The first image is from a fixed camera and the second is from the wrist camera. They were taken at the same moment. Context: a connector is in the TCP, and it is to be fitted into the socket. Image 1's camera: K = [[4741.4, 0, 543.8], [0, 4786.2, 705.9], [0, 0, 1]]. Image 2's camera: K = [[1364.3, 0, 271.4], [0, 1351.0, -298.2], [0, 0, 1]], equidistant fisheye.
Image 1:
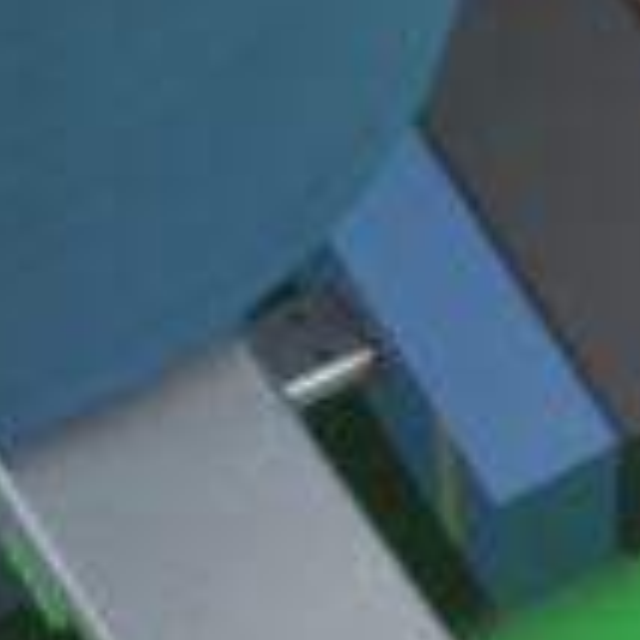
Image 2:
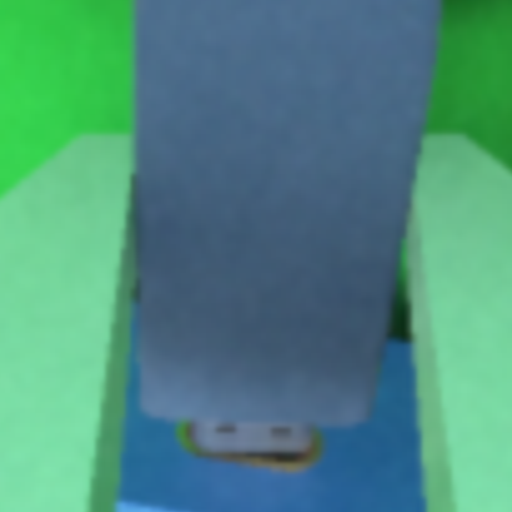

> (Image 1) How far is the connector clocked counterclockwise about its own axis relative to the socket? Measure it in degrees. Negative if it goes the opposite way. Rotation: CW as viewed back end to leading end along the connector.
11

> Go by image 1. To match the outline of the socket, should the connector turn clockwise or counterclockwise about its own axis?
Clockwise

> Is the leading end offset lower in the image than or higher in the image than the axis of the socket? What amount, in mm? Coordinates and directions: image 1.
0 mm

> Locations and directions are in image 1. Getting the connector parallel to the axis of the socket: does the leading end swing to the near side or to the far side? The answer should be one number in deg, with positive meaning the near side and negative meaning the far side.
-1
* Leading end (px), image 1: (354, 328)
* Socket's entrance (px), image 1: (359, 330)
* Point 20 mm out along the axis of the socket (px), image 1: (109, 459)
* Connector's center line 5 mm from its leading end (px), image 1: (291, 358)
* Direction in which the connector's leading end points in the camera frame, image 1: [0.89, -0.43, 0.18]
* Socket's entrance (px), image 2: (250, 438)
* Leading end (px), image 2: (252, 439)
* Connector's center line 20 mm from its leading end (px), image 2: (266, 267)
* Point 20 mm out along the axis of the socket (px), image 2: (250, 264)
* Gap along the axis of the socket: 0 mm
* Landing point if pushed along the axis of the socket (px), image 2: (252, 441)
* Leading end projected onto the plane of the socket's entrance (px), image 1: (358, 326)
